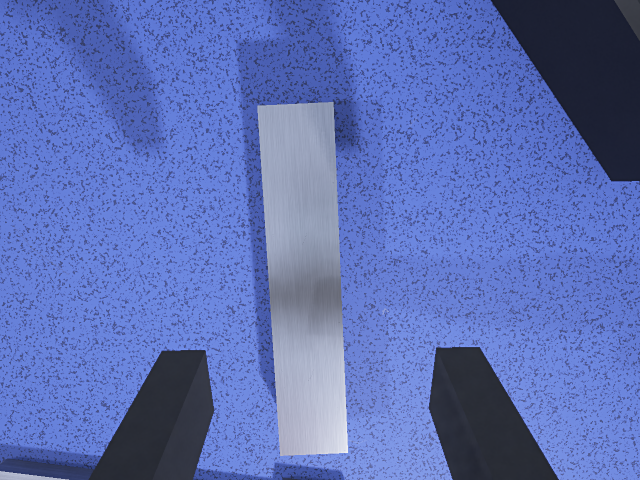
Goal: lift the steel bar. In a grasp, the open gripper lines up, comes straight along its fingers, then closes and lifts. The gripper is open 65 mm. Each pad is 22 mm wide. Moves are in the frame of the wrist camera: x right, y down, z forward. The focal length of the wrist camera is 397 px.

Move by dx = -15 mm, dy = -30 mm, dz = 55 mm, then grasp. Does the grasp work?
Yes

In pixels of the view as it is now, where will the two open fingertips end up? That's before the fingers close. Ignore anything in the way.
(210, 265) and (361, 263)

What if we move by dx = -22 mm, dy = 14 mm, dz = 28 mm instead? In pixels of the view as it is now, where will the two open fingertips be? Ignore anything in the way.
(171, 388) and (349, 386)

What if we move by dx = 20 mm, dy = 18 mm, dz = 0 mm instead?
(277, 437) and (497, 435)

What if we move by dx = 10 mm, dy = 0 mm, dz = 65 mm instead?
(271, 329) and (413, 327)
